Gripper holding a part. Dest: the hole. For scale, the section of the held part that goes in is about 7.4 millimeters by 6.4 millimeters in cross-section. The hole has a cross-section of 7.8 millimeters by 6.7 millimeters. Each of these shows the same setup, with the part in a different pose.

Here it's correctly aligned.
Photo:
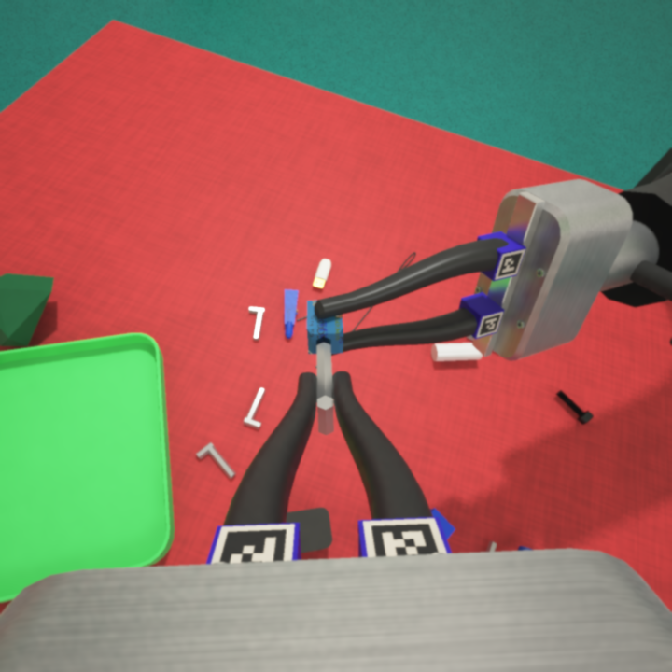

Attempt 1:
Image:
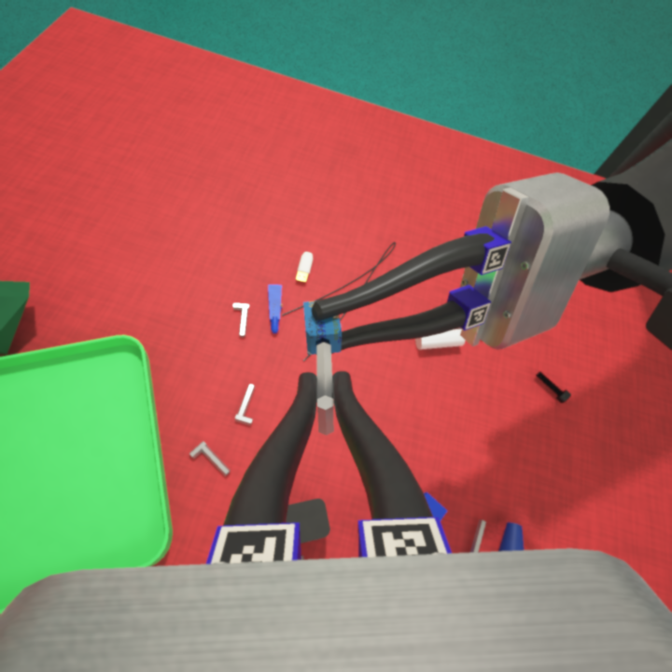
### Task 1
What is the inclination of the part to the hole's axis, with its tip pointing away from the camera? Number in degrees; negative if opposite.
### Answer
+2

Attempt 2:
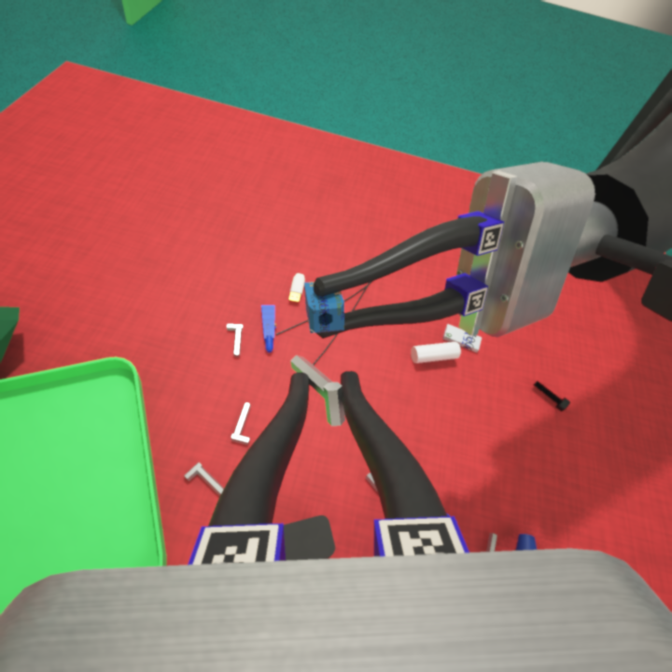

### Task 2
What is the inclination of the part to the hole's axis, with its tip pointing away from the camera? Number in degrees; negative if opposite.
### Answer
+12

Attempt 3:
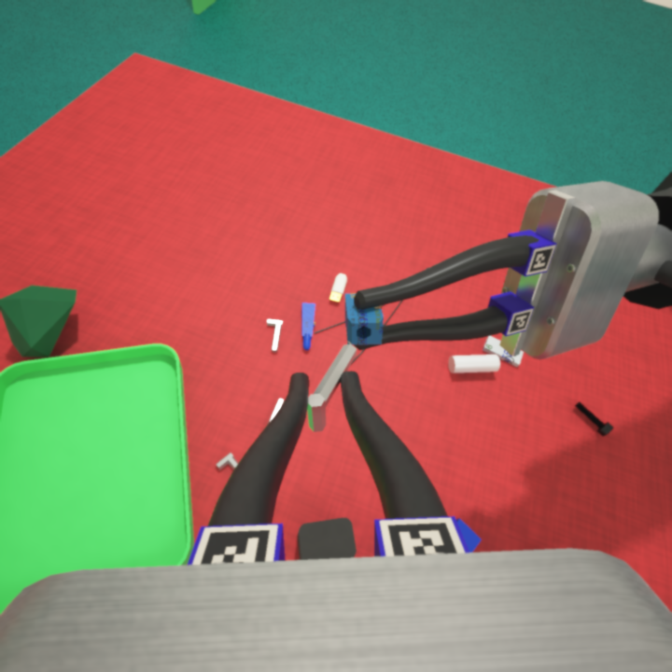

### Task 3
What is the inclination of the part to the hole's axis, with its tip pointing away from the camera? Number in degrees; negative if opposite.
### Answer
-1

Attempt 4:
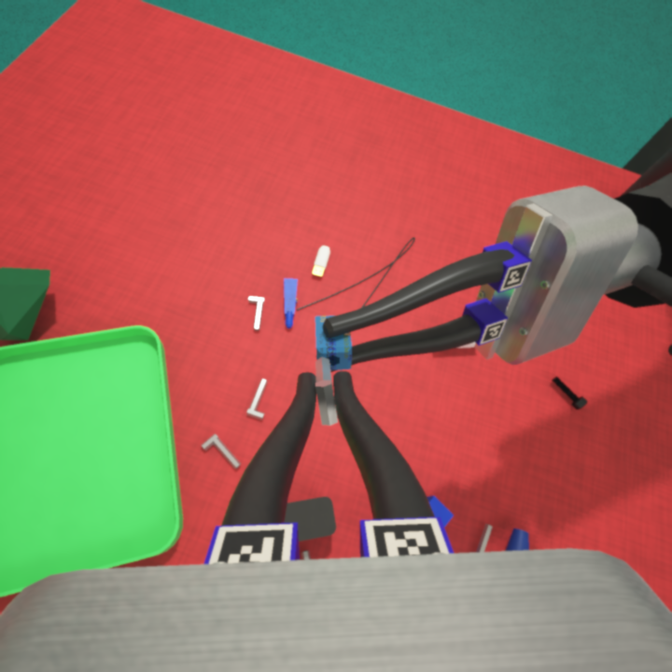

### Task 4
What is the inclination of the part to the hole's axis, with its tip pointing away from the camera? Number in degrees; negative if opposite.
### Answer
+31
